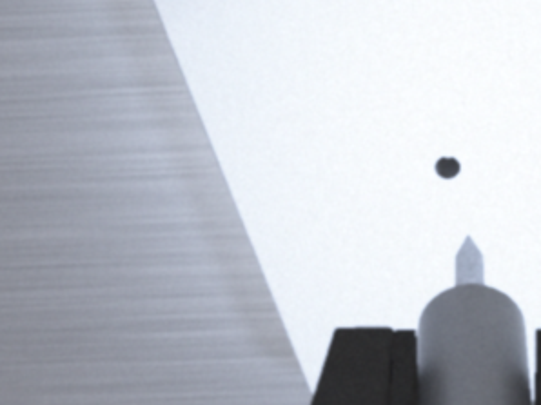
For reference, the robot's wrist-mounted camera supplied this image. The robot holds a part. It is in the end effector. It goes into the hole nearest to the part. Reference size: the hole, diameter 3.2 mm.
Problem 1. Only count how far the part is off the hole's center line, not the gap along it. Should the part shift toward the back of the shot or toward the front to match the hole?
Toward the back
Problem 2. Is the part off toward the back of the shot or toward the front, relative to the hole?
Toward the front
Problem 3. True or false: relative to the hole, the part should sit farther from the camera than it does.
True
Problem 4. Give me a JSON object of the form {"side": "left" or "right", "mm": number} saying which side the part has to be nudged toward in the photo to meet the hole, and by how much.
{"side": "left", "mm": 2}
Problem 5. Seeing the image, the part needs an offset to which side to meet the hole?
The left
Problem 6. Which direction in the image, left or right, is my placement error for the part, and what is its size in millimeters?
Right, 2 mm
